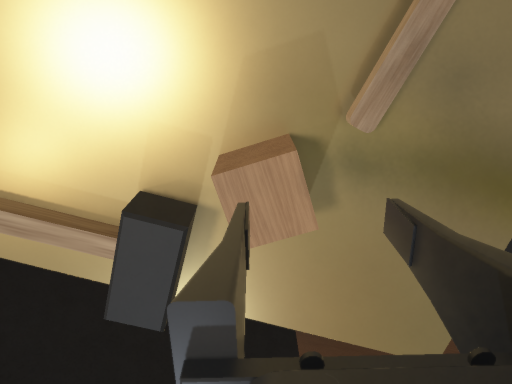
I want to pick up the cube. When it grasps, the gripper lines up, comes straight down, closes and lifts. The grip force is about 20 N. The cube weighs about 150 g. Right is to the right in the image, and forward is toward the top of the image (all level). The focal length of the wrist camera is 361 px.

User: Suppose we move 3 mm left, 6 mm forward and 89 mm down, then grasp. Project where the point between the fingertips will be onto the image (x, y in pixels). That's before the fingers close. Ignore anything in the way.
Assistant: (292, 157)

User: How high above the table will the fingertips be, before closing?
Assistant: 68 mm

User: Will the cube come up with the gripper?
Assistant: No
